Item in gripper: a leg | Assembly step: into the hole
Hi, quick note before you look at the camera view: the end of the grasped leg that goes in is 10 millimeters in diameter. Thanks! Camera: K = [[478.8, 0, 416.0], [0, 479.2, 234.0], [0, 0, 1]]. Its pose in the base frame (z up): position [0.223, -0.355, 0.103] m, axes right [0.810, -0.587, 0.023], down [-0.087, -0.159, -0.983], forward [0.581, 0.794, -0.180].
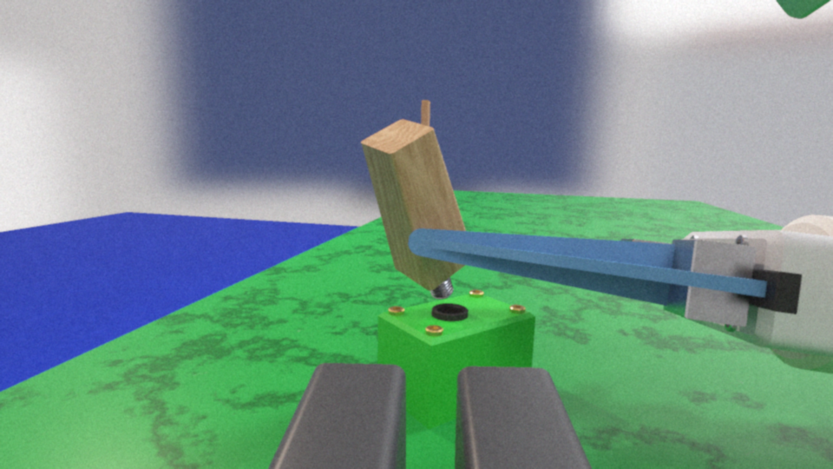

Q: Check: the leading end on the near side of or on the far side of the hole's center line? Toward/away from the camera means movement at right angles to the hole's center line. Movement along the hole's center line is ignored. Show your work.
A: Leading end at [442, 291], hole at [449, 308]
Gap along the axis ≈ 5.5 mm
Pushed straight in, it lands at [441, 304]
Its miss has a component of 4.2 px to the far side
Scale that way ≈ 0.78 px/mm
Offset = 4.2 / 0.78 = 5.4 mm
Answer: far side
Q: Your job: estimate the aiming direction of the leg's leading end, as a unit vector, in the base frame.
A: [0.46, 0.19, -0.87]
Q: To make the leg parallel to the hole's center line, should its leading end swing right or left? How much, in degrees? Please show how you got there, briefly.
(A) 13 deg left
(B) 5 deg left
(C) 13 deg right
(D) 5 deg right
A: Leading end at [442, 291]
50 mm back along its center line: [413, 192]
If it were straight, that would be at [446, 172]
The difference has a component of 30.0 px left
At about 2.61 px/mm, that's 30.0 / 2.61 = 11.5 mm
Its back end leans asin(11.5 / 50) = 13° that way, so its leading end points right
Answer: A
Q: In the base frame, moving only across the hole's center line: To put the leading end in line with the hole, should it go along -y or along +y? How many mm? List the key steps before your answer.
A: Move right ≈ 3.4 mm, along [0.77, -0.64, 0.00]
Move to the far side ≈ -5.4 mm, along [0.64, 0.77, 0.00]
y: 3.4 × -0.64 + -5.4 × 0.77 = -6.3 mm
Answer: 6.3 mm -y
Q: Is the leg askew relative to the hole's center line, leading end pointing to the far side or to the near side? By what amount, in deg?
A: 27 deg to the far side
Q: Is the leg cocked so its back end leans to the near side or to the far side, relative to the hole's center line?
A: near side
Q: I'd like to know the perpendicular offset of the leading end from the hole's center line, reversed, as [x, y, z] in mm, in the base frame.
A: [-0.8, -6.3, 0.0]
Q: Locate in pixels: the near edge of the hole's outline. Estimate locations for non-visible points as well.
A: [449, 313]
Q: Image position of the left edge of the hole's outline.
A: [436, 308]
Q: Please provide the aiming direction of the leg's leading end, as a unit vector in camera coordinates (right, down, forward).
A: [0.24, 0.78, 0.57]
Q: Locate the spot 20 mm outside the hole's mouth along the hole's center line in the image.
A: [451, 261]
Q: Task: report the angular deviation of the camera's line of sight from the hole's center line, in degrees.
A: 71
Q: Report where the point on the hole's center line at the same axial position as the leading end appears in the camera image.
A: [450, 295]
